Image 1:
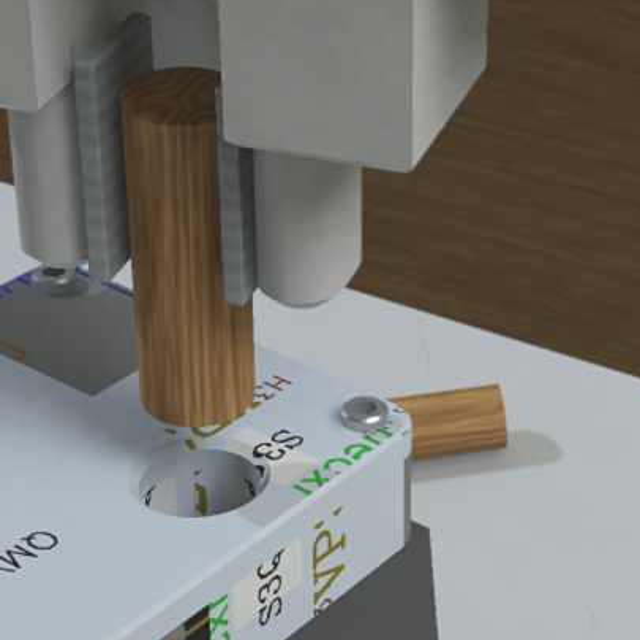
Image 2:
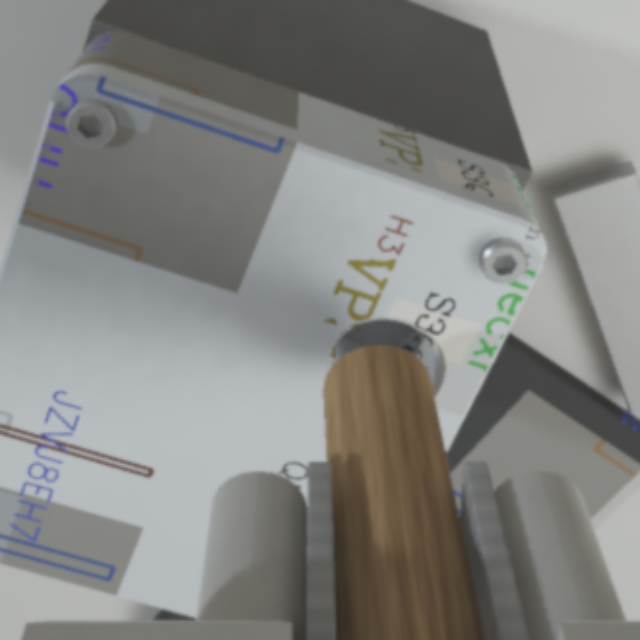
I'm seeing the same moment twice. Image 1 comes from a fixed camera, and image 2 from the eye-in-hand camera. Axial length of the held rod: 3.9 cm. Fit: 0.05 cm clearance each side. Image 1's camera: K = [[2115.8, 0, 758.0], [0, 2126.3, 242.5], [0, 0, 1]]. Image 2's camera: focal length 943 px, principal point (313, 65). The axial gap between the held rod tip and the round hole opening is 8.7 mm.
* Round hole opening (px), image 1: (199, 475)
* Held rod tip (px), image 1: (198, 393)
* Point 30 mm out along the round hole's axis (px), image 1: (188, 250)
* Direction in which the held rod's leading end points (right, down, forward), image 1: [-0.10, 0.84, 0.53]
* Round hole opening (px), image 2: (383, 370)
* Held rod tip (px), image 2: (377, 389)
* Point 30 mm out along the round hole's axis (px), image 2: (404, 562)
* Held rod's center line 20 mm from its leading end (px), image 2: (394, 528)
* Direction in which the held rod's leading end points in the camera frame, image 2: [-0.02, -0.37, 0.93]
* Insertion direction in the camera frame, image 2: [0.00, -0.33, 0.94]
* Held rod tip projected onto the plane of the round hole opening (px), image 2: (373, 344)
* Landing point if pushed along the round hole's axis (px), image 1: (201, 455)

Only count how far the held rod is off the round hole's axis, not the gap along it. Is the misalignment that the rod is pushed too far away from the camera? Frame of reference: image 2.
No

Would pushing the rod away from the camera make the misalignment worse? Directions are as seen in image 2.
No

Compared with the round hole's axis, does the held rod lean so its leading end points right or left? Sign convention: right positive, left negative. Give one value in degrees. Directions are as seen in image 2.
-1.1

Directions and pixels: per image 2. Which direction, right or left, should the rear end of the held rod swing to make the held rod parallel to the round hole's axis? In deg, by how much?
1.1 degrees left

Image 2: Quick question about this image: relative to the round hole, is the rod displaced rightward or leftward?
It's displaced leftward.

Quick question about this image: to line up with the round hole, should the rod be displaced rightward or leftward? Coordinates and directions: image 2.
It should be displaced rightward.

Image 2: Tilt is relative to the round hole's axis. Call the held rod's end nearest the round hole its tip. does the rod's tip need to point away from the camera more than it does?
yes

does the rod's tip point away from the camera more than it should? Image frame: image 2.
no

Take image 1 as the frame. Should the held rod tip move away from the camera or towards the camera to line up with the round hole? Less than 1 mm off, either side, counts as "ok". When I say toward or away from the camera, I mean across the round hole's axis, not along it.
Towards

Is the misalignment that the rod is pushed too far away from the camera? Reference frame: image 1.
Yes
